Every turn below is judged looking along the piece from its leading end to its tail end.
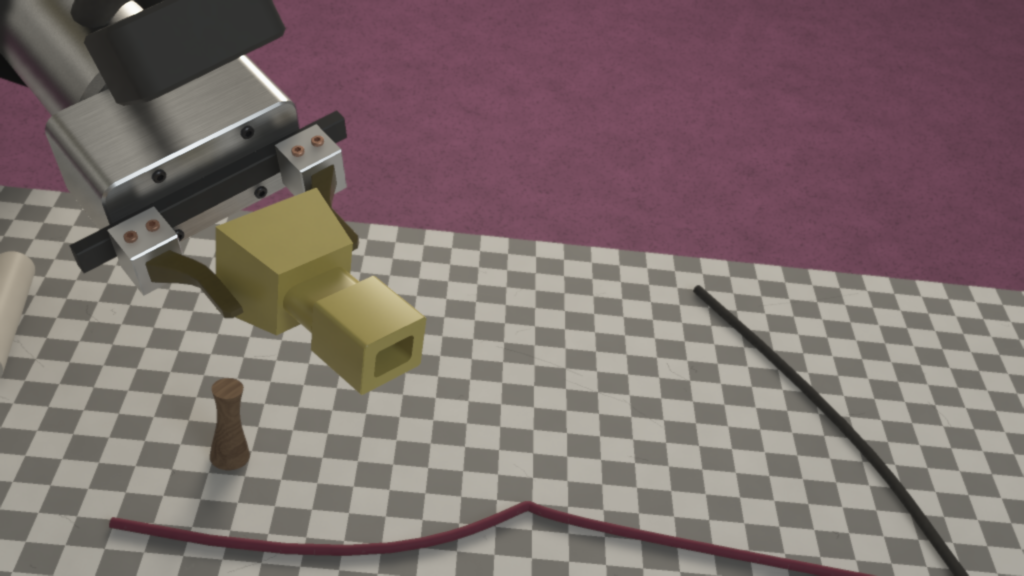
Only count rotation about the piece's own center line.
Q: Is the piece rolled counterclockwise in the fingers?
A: No
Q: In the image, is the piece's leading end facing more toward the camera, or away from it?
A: Toward
